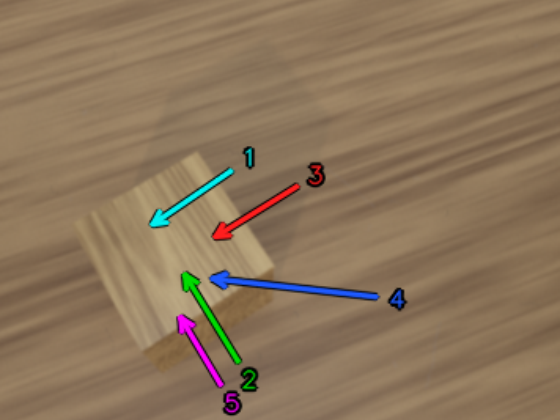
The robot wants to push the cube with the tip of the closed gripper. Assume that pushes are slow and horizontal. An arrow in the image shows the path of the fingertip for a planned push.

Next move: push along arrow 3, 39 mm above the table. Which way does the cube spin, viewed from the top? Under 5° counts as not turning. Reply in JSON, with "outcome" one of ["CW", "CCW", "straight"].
{"outcome": "straight"}
